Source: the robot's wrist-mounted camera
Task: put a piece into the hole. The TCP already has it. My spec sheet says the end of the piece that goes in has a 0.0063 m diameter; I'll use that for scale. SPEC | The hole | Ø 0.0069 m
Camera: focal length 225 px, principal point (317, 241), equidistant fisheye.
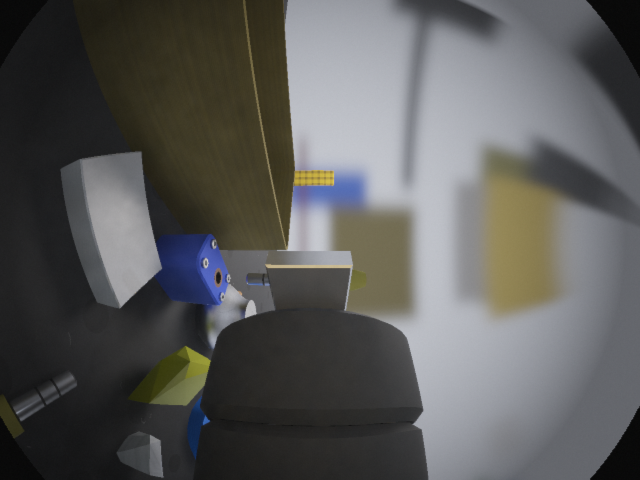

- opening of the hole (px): (218, 277)
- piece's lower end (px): (247, 278)
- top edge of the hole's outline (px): (218, 271)
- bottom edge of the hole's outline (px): (218, 284)
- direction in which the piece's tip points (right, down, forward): [-1.00, 0.00, 0.00]
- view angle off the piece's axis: 72°
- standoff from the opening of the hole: 17 mm
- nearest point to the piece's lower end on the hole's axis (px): (247, 279)
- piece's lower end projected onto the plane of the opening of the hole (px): (218, 277)
